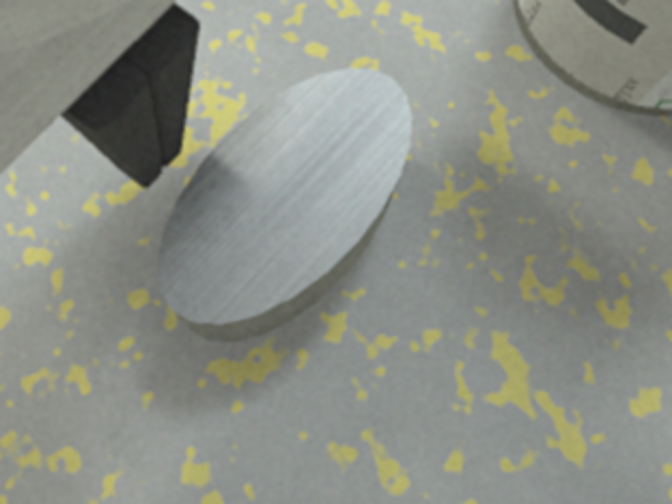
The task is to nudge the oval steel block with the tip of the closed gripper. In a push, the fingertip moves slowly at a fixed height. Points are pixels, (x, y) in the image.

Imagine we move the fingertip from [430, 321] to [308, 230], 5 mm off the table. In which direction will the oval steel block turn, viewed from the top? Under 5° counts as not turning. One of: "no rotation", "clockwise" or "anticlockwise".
no rotation
